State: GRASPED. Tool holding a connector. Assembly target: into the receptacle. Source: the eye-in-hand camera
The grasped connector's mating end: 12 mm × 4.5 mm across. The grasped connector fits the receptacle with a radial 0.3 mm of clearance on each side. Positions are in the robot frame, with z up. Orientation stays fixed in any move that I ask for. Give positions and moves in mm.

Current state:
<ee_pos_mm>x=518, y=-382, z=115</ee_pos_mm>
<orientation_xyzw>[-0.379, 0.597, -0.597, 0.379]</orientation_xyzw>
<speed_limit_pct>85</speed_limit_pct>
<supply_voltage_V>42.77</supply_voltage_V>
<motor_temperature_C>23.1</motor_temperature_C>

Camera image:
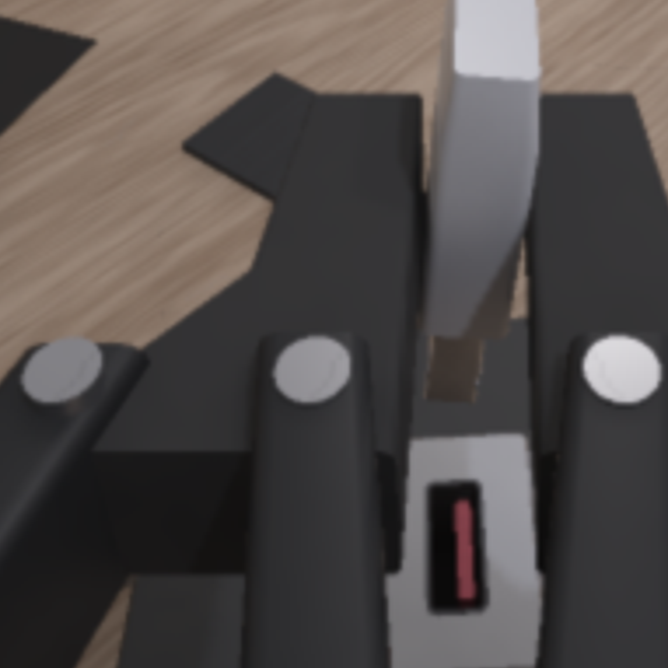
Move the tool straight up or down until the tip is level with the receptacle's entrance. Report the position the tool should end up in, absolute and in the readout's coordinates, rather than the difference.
x=518, y=-382, z=89
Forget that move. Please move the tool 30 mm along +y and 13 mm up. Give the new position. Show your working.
Now at x=518, y=-382, z=115
Move by x=0, y=30, z=13
x: 518 + 0 = 518
y: -382 + 30 = -352
z: 115 + 13 = 128
So: x=518, y=-352, z=128
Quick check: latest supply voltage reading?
42.77 V
